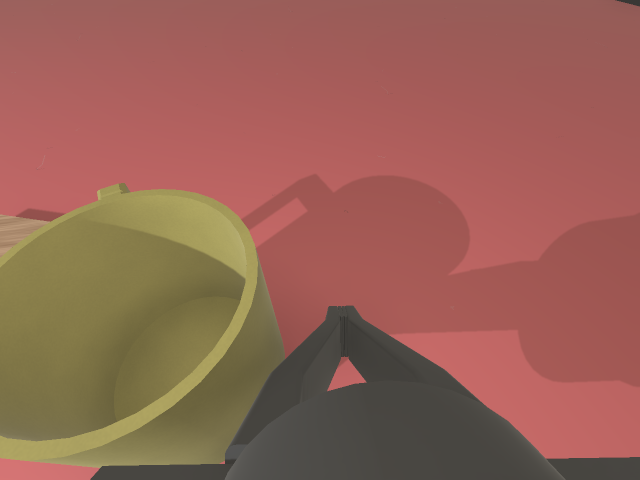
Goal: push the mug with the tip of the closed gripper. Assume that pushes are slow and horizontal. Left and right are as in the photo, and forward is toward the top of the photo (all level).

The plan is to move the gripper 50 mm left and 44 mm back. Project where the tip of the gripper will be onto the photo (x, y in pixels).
(231, 421)

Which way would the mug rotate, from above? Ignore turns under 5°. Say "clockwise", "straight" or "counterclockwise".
clockwise

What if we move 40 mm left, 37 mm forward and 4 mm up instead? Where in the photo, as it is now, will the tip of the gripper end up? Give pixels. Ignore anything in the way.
(271, 262)

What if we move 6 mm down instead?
(340, 328)

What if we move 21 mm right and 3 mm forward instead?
(380, 318)

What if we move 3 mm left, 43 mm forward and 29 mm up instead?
(334, 226)

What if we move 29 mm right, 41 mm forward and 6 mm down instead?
(383, 265)

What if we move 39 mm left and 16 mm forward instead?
(270, 297)
